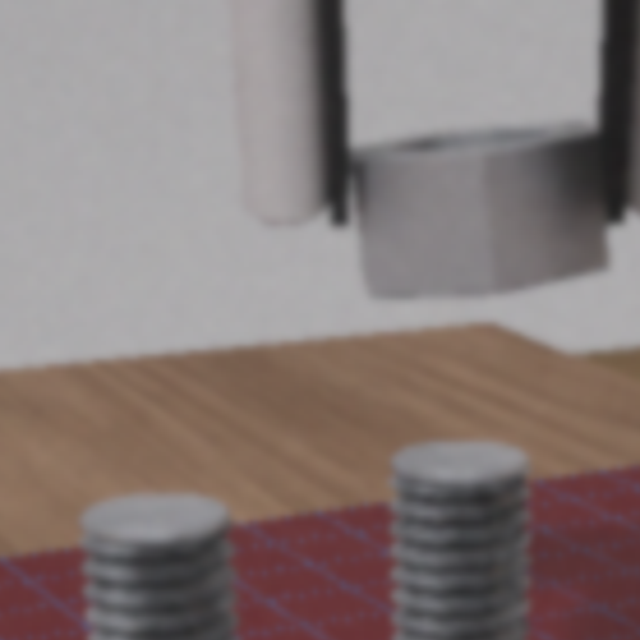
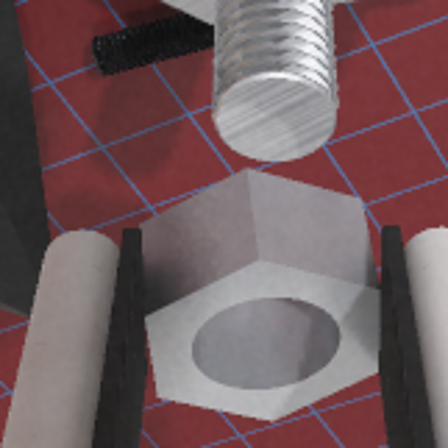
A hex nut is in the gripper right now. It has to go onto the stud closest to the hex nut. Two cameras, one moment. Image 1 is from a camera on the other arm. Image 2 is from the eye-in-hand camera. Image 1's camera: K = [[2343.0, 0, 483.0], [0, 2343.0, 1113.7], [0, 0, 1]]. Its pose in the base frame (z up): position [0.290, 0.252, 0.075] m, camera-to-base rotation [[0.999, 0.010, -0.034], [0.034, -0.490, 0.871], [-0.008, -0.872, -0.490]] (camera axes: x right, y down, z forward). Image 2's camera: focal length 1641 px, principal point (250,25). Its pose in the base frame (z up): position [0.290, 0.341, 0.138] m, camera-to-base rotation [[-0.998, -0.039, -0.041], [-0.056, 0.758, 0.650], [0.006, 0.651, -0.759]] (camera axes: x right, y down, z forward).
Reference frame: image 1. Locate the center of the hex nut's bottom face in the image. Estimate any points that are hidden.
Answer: (484,275)

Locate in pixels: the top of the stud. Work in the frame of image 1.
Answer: (459,456)

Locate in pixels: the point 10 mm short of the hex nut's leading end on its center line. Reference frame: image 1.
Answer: (470,142)

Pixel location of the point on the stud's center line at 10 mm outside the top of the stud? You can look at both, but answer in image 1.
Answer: (458,331)

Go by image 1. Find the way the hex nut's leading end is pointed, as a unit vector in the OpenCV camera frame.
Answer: [0.10, 0.88, 0.47]

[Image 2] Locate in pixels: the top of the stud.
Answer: (275,120)

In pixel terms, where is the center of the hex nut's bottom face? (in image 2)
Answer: (253,250)

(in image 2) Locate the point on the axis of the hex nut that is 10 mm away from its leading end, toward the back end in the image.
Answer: (265,343)

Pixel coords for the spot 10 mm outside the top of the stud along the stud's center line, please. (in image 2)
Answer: (277,199)

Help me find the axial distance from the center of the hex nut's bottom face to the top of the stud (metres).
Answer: 0.014

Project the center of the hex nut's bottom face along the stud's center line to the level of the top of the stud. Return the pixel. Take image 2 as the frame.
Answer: (252,139)

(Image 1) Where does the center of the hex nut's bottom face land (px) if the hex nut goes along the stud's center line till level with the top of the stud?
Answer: (485,449)

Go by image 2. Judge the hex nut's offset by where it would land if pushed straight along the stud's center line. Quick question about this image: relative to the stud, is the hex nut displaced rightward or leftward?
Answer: It's displaced leftward.

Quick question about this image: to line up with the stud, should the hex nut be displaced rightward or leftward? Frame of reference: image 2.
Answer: It should be displaced rightward.

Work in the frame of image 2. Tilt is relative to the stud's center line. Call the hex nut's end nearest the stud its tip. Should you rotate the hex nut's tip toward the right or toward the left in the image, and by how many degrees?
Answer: Toward the right, 5°

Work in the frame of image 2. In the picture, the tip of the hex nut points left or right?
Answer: left

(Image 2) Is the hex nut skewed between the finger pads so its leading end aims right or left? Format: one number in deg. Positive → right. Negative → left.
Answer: -6

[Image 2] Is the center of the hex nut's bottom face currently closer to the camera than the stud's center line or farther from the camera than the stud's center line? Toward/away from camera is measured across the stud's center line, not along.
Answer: Farther

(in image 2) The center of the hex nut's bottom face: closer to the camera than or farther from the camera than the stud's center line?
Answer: Farther

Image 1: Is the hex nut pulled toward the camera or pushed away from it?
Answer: pushed

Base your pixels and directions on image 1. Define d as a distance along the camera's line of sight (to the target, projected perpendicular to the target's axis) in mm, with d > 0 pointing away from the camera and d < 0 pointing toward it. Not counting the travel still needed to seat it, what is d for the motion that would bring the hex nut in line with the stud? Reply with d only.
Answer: -3
